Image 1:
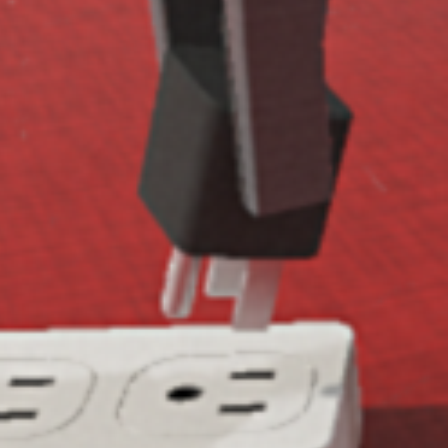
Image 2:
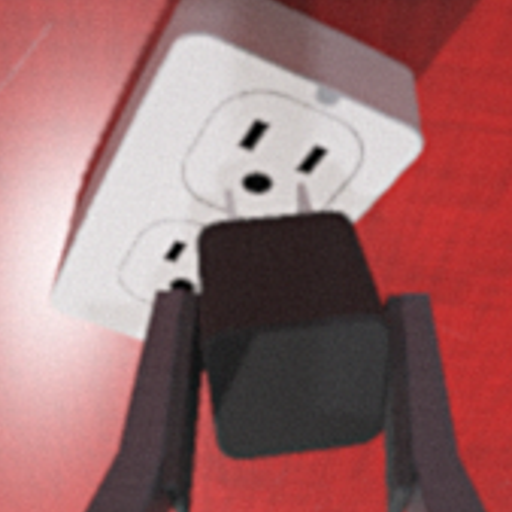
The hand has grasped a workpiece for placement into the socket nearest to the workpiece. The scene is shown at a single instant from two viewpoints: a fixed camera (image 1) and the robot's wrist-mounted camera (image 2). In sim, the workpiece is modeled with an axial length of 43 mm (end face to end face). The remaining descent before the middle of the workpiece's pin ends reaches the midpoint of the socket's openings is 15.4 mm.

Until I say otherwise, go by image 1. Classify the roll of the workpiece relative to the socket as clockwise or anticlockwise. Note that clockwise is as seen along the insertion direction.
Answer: Anticlockwise
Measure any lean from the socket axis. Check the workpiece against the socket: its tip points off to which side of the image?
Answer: Left
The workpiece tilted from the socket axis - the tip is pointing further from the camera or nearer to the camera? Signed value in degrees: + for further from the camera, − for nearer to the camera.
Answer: 5
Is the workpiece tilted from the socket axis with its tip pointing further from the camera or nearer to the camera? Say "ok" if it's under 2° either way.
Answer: Further
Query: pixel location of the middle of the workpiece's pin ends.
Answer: x=207, y=312
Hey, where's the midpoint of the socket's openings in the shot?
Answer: x=218, y=392
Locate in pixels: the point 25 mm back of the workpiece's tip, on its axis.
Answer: x=237, y=181
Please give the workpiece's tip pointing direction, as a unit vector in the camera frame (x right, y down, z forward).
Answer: [-0.28, 0.85, 0.44]
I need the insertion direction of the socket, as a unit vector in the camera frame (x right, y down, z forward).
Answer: [0.02, 0.89, 0.45]
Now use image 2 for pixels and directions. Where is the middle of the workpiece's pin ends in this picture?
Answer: x=266, y=223
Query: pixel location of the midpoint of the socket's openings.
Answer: x=270, y=164
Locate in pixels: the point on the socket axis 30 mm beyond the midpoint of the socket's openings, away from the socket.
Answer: x=263, y=288
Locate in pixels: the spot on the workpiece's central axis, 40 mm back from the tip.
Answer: x=297, y=379
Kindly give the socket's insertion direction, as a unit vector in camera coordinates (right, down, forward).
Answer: [0.00, -0.80, 0.60]
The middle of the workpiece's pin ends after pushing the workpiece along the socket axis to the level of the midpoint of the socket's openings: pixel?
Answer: x=270, y=164
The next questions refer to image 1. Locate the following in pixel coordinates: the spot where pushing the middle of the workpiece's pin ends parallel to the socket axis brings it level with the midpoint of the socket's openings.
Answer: x=217, y=392
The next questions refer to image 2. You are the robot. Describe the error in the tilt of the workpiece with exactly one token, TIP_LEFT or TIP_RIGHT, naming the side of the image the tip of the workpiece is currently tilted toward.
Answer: TIP_LEFT
